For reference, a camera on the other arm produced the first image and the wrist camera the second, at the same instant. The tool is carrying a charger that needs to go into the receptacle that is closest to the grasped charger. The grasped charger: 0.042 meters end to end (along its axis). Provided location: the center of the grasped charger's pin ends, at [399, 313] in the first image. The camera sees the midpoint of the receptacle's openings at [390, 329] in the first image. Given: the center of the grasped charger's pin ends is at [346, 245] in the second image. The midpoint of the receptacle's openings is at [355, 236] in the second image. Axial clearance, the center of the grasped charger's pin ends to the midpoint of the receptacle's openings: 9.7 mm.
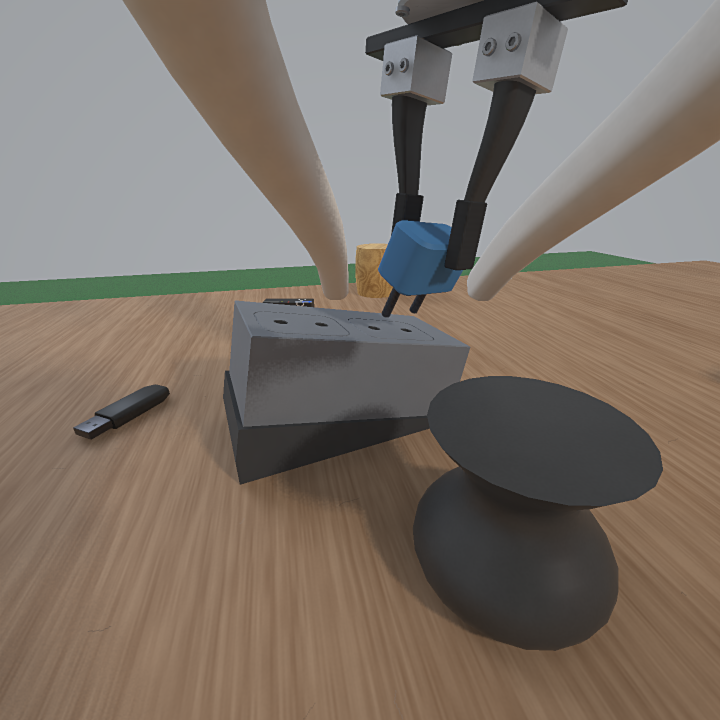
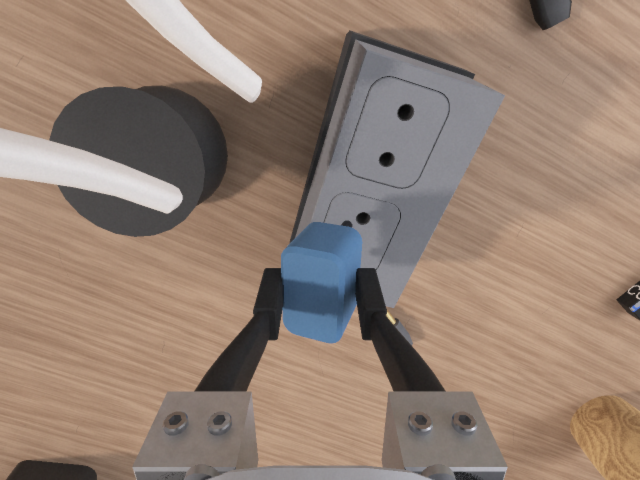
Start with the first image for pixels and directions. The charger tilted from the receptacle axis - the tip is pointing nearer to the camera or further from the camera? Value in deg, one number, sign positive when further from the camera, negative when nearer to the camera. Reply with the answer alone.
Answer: 18.4
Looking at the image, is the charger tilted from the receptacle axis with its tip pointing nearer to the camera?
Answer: No
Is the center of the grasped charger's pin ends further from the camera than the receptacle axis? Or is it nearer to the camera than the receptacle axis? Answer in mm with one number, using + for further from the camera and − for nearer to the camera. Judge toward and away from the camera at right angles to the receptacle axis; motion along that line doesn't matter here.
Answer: -4.4
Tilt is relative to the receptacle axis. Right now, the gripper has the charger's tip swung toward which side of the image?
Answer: Left
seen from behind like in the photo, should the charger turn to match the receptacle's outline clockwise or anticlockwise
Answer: clockwise
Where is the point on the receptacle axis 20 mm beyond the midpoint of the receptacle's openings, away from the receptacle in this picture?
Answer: [399, 290]
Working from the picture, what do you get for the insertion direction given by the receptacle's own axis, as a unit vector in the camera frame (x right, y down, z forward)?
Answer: [-0.19, 0.93, 0.33]
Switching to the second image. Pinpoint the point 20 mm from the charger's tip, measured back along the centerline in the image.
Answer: [331, 267]
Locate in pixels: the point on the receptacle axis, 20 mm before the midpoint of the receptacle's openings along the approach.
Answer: [360, 262]
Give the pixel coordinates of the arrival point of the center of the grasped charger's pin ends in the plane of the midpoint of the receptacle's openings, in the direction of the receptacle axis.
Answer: [345, 233]
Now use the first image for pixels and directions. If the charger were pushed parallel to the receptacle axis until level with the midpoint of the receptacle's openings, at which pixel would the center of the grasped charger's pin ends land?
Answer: [395, 332]
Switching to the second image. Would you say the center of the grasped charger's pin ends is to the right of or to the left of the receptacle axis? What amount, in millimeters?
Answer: 4.5 mm left
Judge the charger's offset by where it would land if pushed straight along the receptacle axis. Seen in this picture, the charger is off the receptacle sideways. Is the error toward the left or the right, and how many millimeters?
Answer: Toward the left, 4.5 mm
